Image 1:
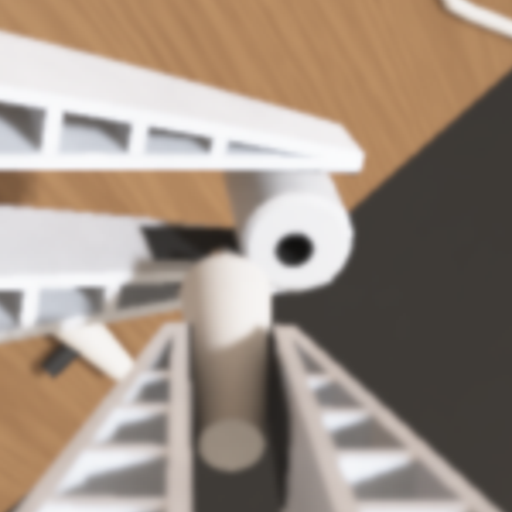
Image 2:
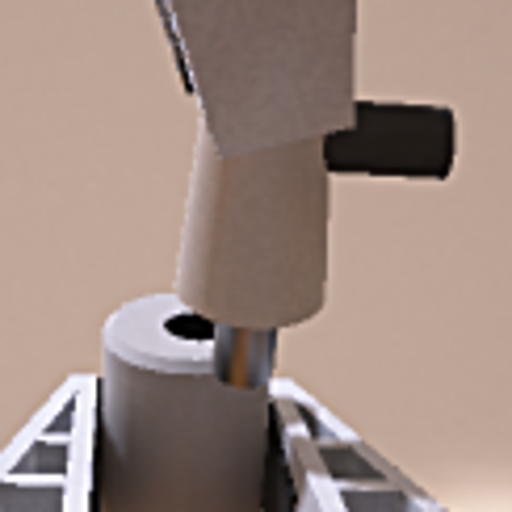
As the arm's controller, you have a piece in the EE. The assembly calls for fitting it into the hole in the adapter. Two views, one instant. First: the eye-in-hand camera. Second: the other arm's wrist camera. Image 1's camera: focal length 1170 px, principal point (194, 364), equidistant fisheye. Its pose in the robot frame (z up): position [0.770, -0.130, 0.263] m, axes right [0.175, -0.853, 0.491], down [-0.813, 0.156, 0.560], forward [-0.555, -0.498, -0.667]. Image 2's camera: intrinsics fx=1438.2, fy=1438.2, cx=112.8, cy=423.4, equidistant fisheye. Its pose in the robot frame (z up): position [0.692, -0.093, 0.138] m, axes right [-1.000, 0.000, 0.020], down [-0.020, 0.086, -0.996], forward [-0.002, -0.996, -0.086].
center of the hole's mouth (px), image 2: (197, 326)
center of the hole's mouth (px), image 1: (294, 250)
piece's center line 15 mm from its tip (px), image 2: (255, 232)
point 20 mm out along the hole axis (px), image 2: (205, 140)
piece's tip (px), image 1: (223, 264)

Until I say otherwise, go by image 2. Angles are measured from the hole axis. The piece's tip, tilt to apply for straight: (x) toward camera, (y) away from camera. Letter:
x

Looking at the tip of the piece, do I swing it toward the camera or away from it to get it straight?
Toward
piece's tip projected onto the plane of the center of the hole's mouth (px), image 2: (241, 377)

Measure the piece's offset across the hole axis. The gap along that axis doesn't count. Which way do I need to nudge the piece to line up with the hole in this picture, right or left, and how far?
Left, 4.7 mm
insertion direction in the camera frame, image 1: [-0.09, -0.57, 0.81]
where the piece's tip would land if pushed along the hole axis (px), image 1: (223, 262)
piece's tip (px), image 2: (242, 371)

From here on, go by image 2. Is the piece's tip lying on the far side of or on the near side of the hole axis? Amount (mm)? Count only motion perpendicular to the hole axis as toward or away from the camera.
10.7 mm to the near side

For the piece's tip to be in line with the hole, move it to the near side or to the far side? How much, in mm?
10.7 mm to the far side
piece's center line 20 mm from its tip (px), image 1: (226, 334)
